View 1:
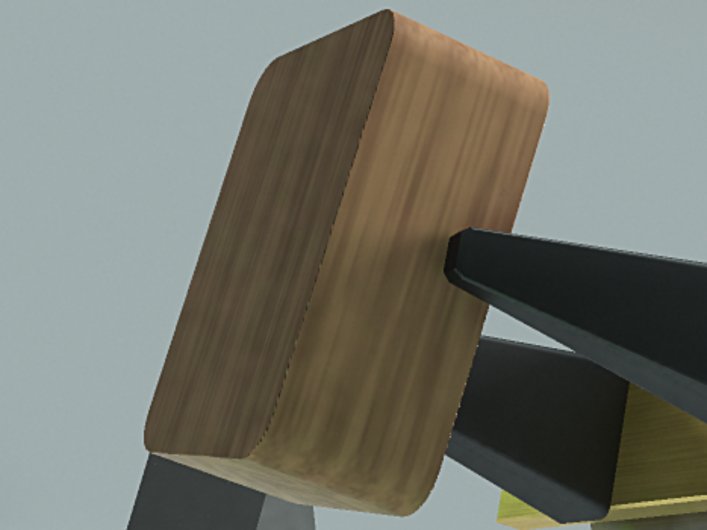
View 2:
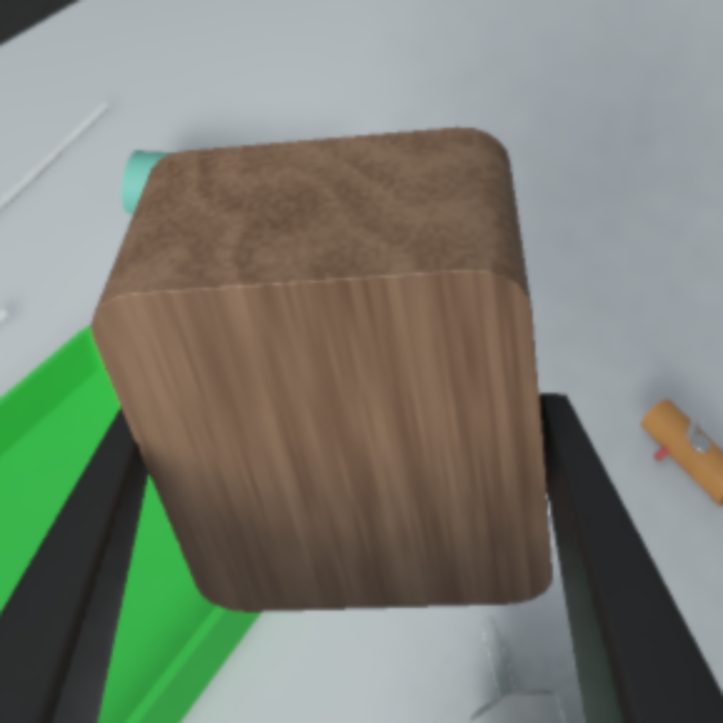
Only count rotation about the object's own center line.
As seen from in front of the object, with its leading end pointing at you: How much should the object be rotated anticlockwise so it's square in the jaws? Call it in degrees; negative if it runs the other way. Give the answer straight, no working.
+8

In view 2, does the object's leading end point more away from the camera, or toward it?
away

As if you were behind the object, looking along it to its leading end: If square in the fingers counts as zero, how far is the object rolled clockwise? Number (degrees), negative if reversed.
-8

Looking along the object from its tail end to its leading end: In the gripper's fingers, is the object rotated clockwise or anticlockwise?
anticlockwise
